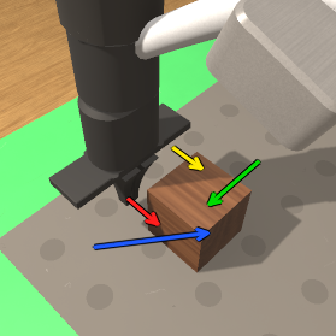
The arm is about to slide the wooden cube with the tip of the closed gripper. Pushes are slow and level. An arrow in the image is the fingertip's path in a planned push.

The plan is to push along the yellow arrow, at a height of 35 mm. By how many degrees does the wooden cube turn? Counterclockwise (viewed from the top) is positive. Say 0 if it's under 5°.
-13
